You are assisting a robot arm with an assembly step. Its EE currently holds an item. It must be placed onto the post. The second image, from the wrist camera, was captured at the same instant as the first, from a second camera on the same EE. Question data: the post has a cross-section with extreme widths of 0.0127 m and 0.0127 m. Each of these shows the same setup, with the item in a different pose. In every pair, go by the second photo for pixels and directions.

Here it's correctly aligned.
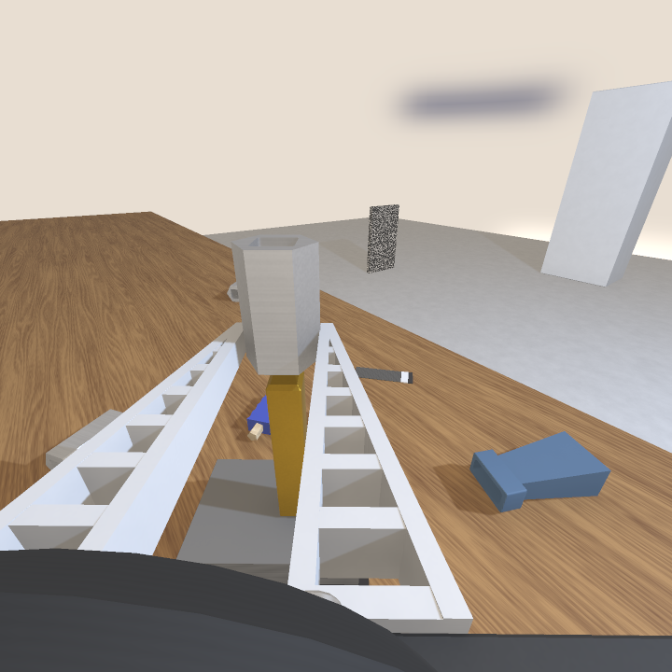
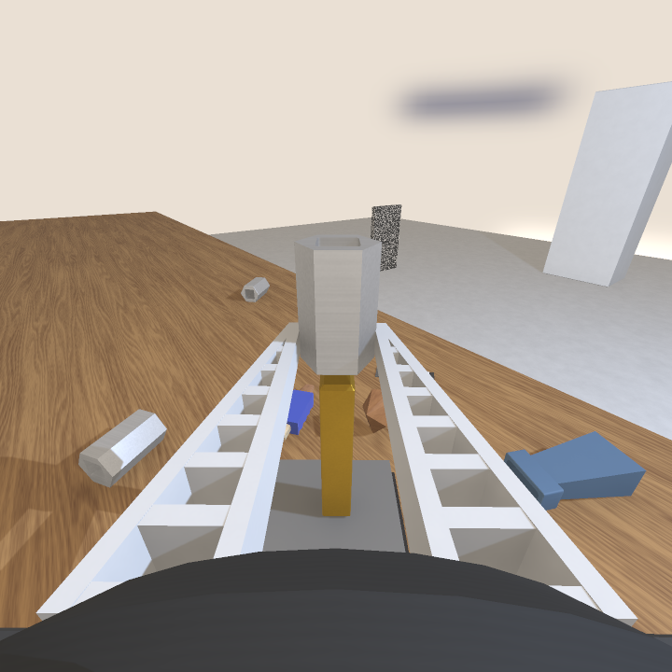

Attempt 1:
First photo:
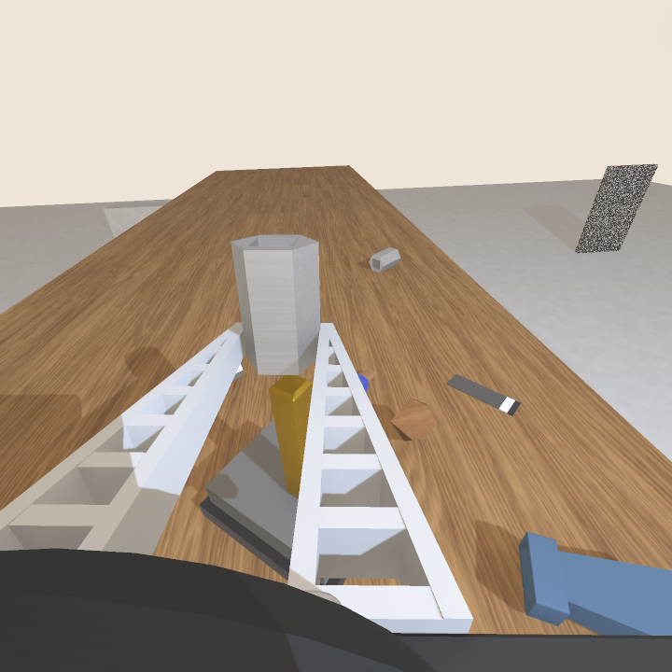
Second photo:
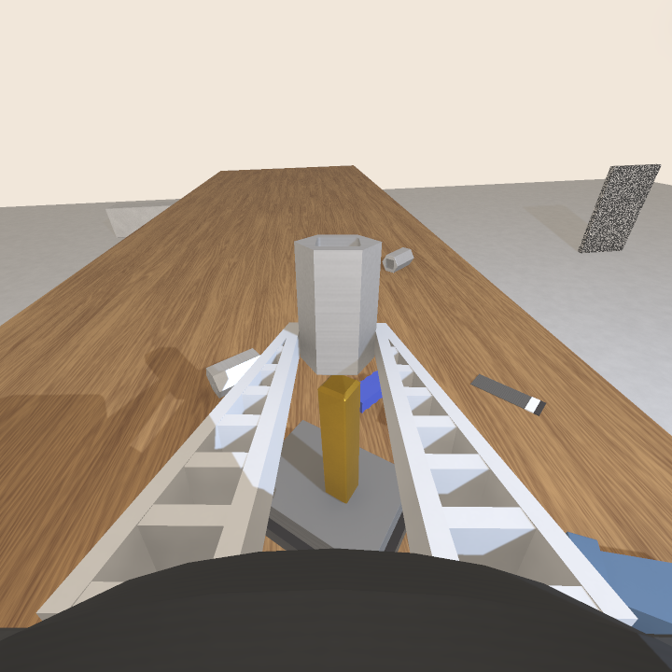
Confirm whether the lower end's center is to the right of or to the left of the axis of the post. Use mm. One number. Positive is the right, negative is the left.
-0.4
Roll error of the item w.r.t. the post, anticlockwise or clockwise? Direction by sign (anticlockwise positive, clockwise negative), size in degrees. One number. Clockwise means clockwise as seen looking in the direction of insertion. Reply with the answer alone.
+32
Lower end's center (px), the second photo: (337, 357)
